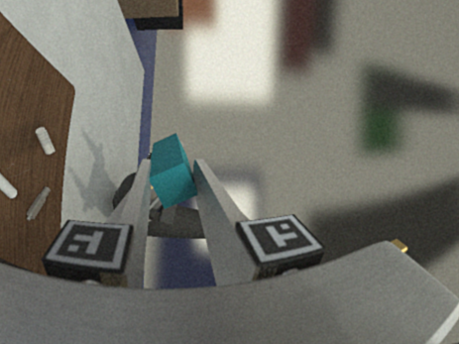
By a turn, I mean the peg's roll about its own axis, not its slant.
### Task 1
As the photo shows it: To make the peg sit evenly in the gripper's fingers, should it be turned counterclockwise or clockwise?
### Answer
clockwise
